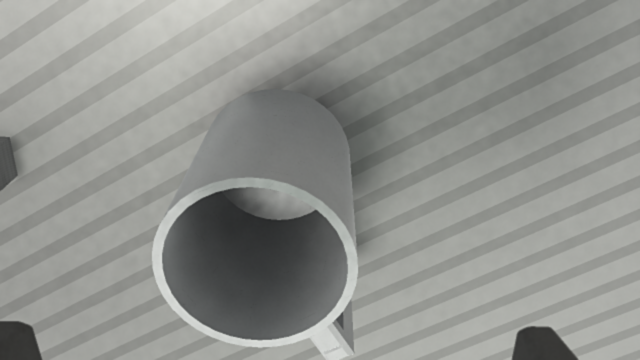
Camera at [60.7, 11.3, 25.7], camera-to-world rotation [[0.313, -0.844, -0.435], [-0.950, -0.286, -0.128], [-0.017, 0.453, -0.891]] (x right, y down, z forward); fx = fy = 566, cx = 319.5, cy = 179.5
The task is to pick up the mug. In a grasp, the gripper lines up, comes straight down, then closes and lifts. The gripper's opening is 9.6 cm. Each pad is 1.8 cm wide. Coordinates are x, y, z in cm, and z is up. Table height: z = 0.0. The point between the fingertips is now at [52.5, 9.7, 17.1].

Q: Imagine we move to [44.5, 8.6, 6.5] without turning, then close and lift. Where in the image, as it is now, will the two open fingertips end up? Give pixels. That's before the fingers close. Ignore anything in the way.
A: [157, 313] and [379, 315]

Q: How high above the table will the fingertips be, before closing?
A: 6.5 cm

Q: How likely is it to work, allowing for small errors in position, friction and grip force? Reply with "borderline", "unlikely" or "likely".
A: likely

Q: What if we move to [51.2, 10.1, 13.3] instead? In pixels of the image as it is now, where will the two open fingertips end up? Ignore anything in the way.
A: [82, 282] and [436, 286]

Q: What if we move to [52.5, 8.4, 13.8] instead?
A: [149, 270] and [523, 273]
